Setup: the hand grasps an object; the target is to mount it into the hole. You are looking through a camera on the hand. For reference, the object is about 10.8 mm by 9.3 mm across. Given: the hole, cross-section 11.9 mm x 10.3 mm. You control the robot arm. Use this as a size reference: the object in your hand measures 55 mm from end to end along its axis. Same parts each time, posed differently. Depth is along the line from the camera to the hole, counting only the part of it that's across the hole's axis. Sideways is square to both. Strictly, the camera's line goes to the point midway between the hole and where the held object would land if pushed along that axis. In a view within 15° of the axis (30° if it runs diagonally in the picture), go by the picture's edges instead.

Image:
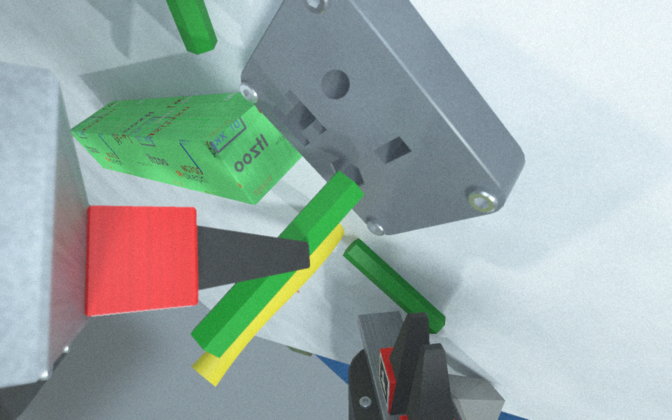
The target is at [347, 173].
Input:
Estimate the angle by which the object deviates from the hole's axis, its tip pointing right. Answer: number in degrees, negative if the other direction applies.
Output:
2

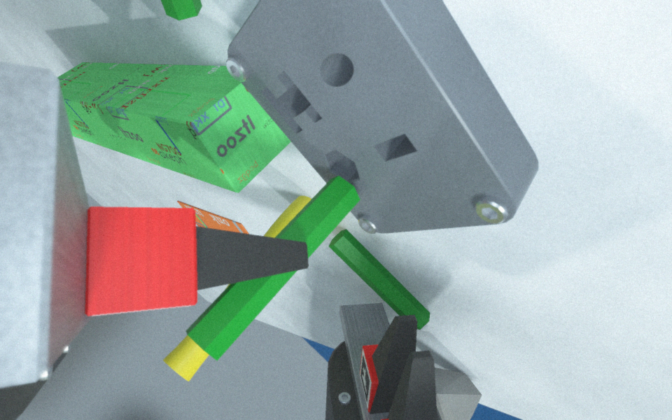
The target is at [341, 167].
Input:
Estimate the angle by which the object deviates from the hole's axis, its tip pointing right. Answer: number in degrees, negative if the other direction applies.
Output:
2

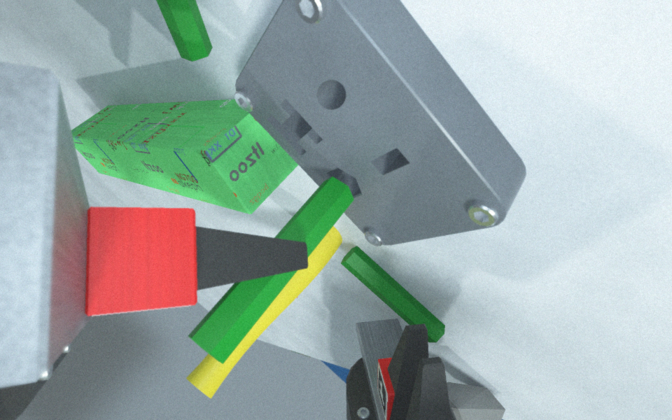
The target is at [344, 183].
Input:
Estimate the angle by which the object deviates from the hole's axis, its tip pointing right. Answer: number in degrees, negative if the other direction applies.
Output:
0

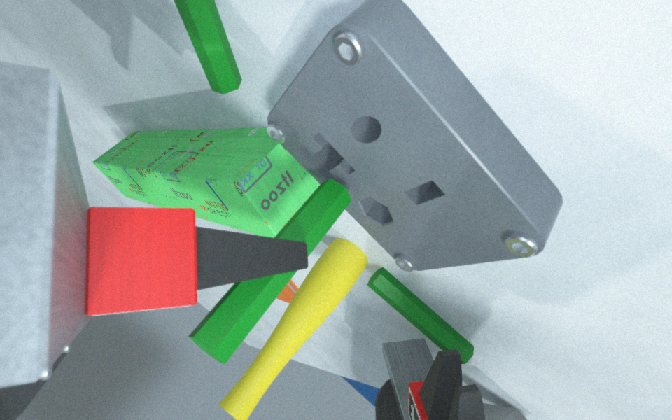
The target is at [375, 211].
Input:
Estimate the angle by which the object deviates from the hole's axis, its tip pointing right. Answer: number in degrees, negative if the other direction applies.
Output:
-1
